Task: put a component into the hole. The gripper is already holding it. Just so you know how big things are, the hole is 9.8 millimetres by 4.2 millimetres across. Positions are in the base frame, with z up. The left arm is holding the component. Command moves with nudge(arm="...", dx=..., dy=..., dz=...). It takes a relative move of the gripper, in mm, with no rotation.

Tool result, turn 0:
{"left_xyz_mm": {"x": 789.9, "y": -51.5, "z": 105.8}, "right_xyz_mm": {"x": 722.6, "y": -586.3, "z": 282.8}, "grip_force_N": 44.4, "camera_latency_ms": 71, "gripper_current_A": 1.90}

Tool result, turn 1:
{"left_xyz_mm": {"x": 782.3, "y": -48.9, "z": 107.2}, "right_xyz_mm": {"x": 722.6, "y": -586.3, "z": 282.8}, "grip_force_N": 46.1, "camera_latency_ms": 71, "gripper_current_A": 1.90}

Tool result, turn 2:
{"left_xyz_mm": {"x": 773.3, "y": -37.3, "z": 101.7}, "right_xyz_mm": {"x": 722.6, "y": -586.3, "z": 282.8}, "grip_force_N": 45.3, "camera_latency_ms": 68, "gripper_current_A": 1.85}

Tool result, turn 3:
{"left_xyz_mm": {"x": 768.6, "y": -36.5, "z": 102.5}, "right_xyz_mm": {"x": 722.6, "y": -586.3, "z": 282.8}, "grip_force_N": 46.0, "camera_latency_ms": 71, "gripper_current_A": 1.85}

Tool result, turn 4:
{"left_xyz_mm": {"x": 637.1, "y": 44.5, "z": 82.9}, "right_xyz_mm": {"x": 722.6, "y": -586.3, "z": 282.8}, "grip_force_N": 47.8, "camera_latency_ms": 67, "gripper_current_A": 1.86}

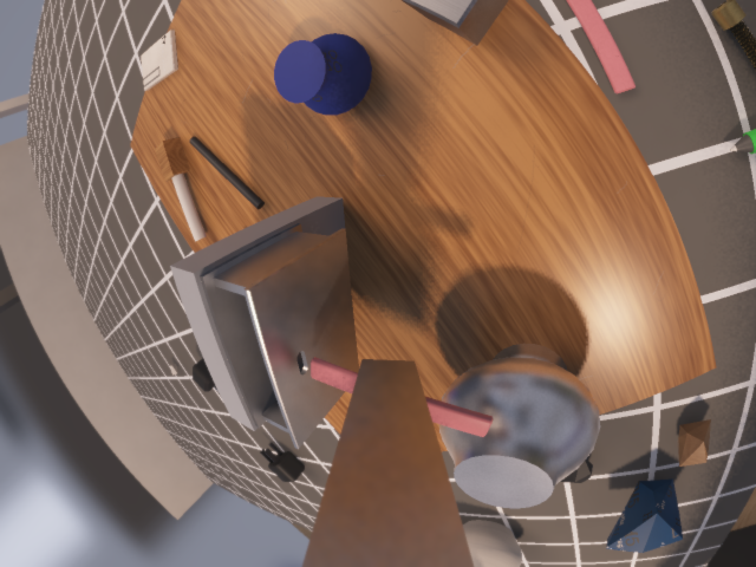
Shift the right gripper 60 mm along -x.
nudge(arm="right", dx=-60.0, dy=0.0, dz=0.0)
